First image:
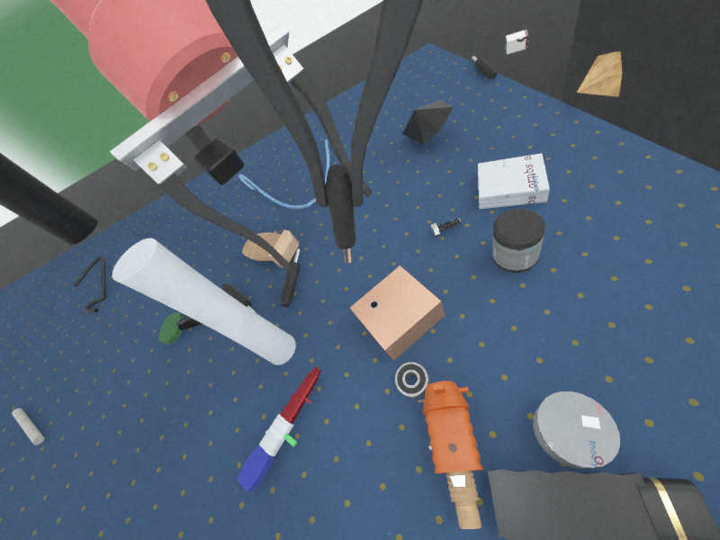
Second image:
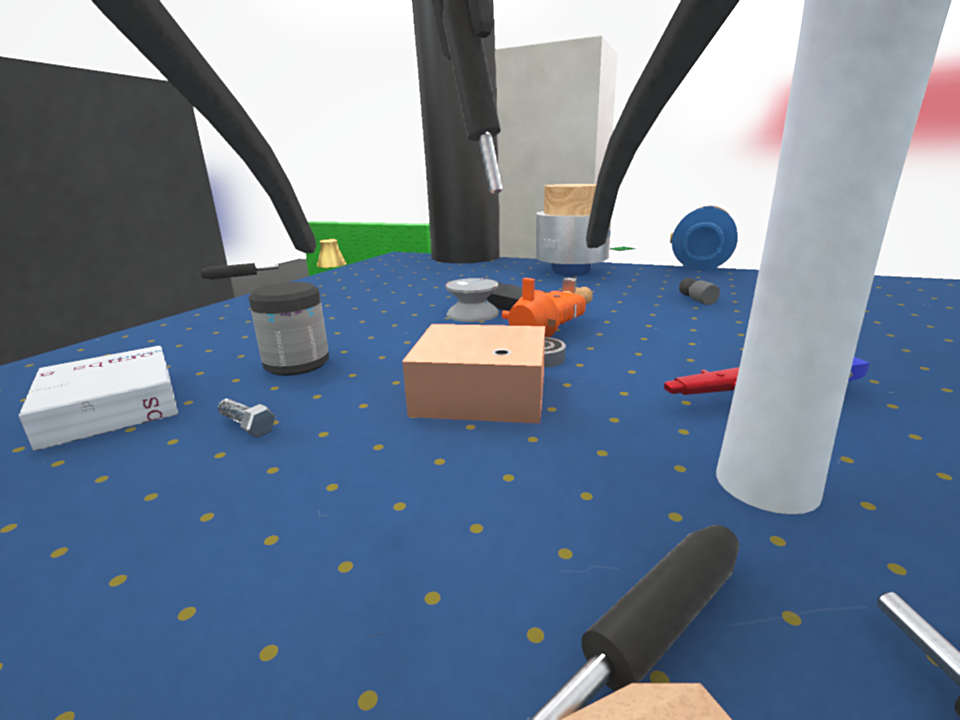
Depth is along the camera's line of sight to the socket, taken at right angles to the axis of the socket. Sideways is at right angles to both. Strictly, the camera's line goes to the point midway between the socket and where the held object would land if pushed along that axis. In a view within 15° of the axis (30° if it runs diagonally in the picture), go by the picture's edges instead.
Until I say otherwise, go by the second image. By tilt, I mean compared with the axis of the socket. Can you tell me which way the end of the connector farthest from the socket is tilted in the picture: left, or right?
Left

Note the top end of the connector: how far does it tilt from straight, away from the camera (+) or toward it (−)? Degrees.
14°

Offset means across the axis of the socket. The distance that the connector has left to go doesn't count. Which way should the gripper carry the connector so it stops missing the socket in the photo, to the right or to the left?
It should carry it to the right.

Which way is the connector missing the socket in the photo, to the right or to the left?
It's missing it to the left.

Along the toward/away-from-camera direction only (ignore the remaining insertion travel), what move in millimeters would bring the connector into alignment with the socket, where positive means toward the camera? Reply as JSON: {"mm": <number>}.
{"mm": 1.9}

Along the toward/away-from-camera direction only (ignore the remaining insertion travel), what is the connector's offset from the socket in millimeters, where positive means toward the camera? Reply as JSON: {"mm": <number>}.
{"mm": -1.9}
